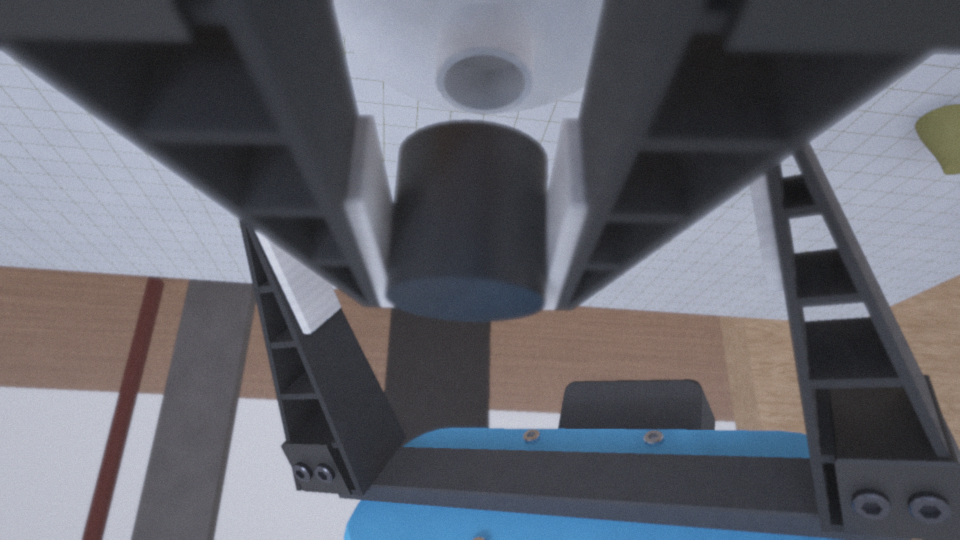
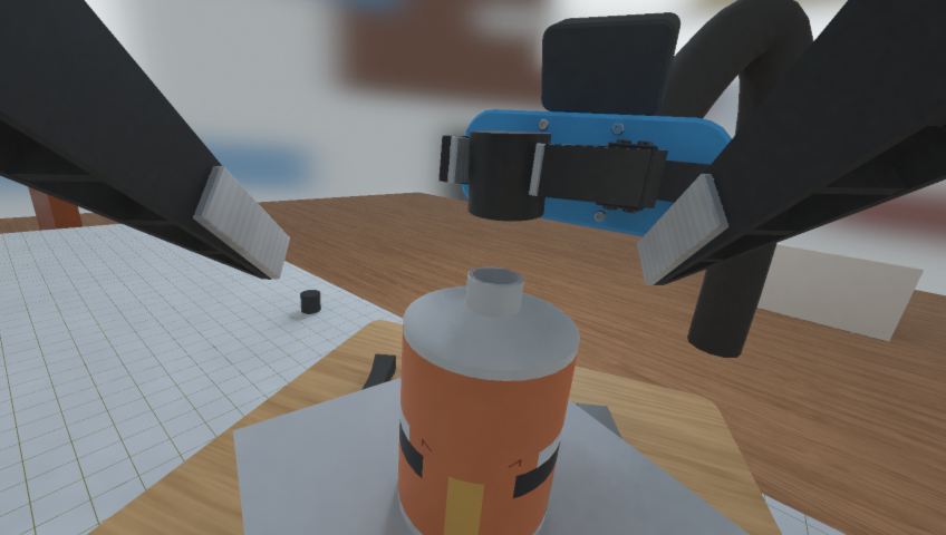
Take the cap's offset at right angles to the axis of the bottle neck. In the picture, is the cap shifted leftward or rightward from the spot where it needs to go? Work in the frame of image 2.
It's shifted rightward.
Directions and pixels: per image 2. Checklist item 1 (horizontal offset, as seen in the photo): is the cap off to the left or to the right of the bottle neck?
Right
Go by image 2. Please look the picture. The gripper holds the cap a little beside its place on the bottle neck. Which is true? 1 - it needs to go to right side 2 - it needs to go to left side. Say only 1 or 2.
2
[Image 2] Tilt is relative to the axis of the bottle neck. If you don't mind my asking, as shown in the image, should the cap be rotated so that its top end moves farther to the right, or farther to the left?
Its top end should move 3° farther to the right.
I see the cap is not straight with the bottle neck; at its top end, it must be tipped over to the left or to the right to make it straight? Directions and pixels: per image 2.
It must be tipped to the right.
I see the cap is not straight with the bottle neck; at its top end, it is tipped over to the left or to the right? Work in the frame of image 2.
It is tipped to the left.
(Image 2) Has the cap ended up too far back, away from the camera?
Yes
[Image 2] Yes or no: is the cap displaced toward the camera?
No
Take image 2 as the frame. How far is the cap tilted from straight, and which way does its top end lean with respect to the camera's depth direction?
4 degrees, top end toward the camera
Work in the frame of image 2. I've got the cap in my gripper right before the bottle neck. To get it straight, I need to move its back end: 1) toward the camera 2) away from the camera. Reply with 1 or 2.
2
